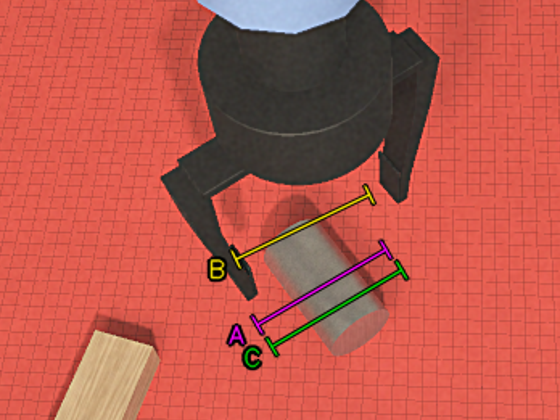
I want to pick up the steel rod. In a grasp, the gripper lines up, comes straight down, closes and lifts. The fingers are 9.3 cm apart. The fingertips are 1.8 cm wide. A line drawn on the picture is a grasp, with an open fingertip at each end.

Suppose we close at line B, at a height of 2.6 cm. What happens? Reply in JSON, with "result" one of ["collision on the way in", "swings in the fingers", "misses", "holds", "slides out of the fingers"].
{"result": "slides out of the fingers"}
